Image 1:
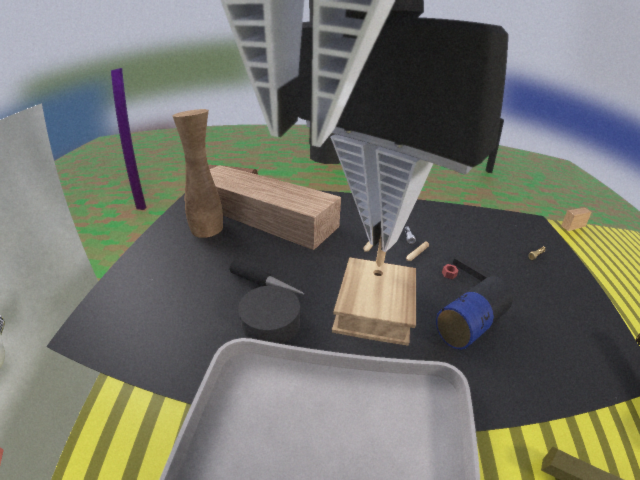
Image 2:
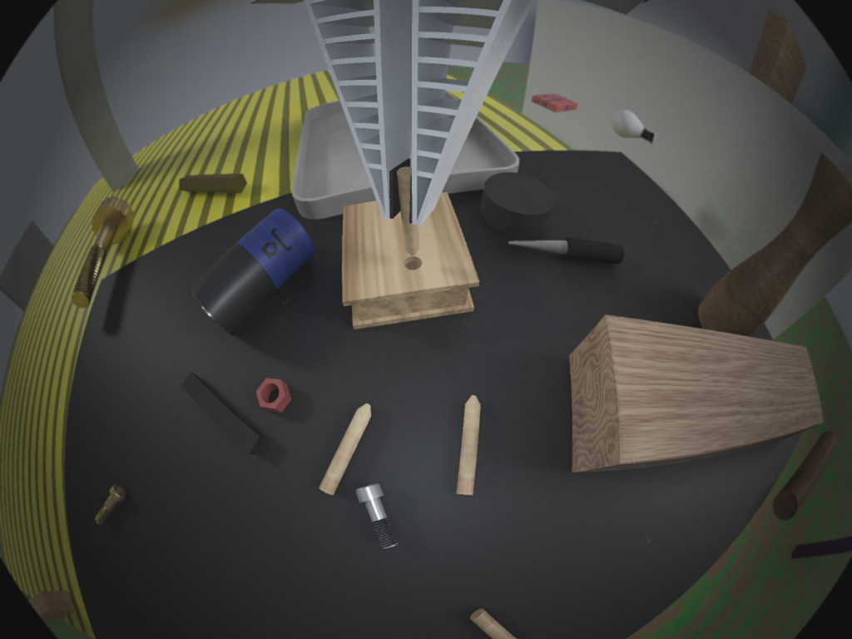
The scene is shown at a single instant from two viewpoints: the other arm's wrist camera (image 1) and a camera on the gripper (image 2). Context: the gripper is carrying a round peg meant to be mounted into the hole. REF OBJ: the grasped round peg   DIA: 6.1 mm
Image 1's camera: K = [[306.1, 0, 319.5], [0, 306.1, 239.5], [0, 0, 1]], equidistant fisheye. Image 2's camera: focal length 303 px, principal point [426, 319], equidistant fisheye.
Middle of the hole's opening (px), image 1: [378, 272]
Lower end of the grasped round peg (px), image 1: [379, 266]
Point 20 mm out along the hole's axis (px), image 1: [381, 252]
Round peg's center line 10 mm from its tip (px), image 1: [381, 255]
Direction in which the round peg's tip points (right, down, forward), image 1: [-0.03, 0.83, 0.56]
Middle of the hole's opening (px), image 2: [412, 263]
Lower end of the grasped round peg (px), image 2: [412, 253]
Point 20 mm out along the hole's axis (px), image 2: [410, 227]
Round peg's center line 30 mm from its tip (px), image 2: [407, 192]
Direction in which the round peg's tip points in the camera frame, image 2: [0.02, 0.51, 0.86]
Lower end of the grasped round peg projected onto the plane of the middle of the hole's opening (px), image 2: [413, 264]
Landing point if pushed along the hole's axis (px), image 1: [378, 272]
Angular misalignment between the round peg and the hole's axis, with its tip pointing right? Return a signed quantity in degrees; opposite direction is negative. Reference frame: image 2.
0
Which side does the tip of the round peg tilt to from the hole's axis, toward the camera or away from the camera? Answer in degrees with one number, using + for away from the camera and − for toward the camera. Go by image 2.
0
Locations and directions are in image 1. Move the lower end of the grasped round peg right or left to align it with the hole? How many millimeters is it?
0 mm
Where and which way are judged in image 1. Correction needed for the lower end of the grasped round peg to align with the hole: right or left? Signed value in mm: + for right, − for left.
0
